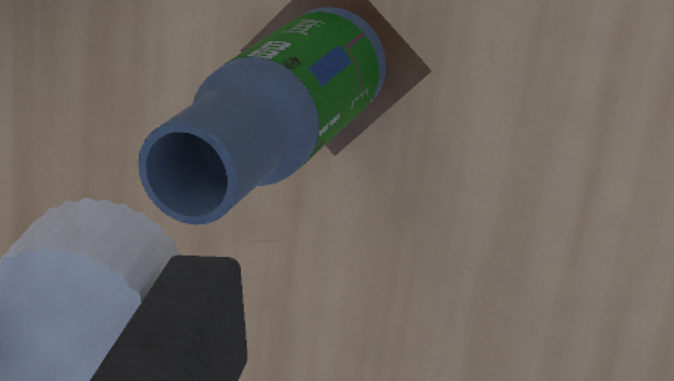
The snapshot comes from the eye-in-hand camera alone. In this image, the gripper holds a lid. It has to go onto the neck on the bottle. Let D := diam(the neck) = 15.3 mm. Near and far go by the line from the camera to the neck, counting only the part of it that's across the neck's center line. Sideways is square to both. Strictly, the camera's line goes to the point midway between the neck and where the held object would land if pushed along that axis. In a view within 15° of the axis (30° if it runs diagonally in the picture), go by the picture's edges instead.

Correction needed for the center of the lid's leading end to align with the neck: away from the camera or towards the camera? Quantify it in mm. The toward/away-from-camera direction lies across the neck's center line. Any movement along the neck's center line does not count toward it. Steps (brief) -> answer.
Leading end at [104, 279], neck at [186, 174]
Gap along the axis ≈ 22.0 mm
Pushed straight on, it lands at [187, 210]
Its miss has a component of 21.3 px away from the camera
Scale that way ≈ 5.92 px/mm
Offset = 21.3 / 5.92 = 3.6 mm
=> towards, 3.6 mm

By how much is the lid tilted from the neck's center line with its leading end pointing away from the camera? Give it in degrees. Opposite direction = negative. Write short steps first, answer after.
Leading end at [104, 279]
10 mm back along its center line: [73, 321]
If it were straight, that would be at [58, 317]
The difference has a component of 7.2 px towards the camera
At about 6.57 px/mm, that's 7.2 / 6.57 = 1.1 mm
Its back end leans asin(1.1 / 10) = 6° that way, so its leading end points away from the camera
=> +6

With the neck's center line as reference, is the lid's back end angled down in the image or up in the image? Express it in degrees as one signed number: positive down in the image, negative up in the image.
+8
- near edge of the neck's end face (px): [222, 145]
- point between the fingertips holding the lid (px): [85, 303]
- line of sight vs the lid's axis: 36°
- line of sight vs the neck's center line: 36°
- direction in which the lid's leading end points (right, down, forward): [0.14, -0.34, 0.93]
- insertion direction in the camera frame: [0.31, -0.29, 0.90]
